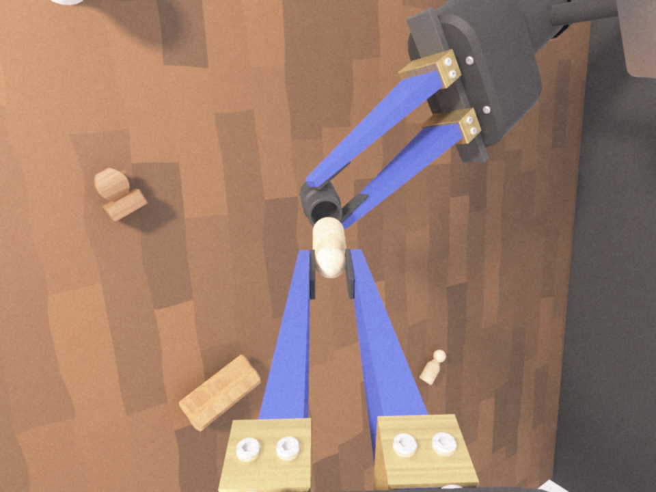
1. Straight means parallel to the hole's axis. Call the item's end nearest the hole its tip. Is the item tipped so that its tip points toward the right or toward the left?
Its tip points toward the right.
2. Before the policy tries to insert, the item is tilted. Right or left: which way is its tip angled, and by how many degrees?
Right, 6.8 degrees
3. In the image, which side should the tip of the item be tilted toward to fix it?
Left
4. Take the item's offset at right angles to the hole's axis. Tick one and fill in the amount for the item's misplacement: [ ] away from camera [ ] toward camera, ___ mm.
Away from camera, 2 mm
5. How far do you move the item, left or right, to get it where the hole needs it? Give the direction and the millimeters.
2 mm right
